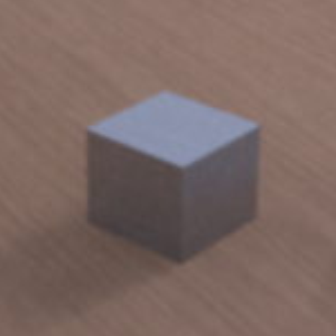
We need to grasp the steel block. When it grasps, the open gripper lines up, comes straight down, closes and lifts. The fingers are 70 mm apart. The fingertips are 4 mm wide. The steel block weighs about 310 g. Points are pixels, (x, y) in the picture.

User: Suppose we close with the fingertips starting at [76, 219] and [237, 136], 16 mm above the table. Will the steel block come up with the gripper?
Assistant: Yes.
